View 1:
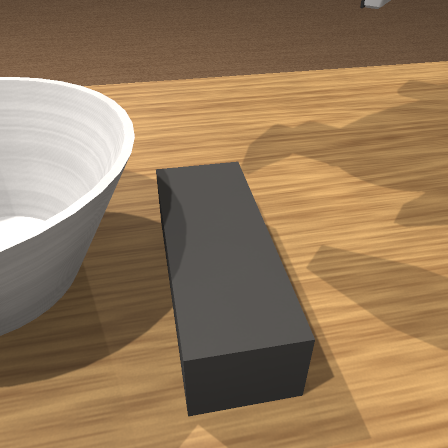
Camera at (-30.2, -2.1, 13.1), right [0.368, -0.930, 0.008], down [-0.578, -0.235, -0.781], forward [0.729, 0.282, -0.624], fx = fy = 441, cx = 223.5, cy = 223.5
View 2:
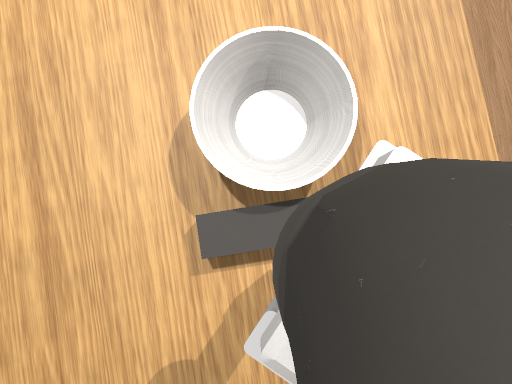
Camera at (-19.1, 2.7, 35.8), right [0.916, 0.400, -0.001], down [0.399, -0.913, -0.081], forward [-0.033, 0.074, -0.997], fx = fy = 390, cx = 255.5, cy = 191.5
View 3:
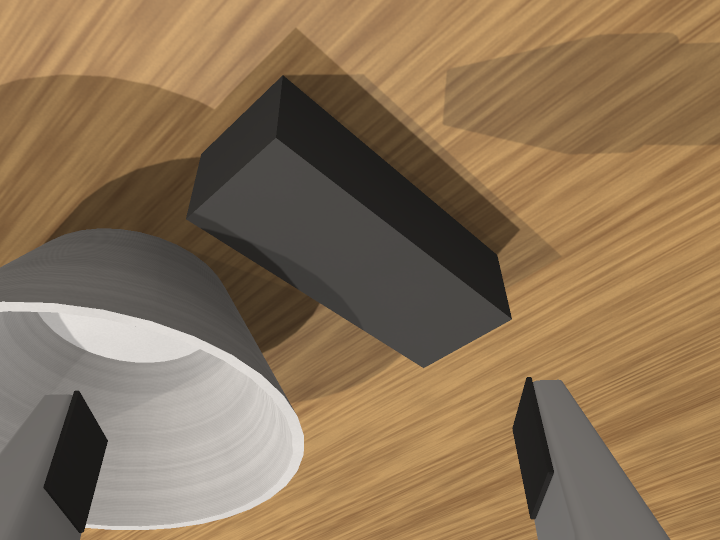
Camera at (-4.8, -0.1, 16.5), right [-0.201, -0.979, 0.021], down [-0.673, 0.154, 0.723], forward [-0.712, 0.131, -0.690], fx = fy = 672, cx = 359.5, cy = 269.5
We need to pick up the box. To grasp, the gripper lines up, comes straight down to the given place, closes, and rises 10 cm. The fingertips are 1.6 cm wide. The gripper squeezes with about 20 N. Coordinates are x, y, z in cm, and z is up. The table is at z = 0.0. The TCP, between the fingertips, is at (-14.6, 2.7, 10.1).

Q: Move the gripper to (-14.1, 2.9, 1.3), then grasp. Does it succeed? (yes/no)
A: no

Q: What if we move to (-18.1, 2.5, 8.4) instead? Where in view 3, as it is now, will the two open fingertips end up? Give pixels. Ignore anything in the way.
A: (198, 426) and (522, 417)

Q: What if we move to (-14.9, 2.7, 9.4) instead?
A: (111, 392) and (512, 380)

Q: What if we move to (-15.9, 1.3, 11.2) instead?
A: (190, 499) and (614, 487)

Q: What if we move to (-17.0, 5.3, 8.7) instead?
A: (55, 428) and (392, 418)

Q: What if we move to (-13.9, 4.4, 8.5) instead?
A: (14, 330) and (409, 318)

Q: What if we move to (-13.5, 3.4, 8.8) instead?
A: (48, 323) and (467, 311)

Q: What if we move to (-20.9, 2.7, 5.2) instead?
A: (240, 381) and (494, 373)
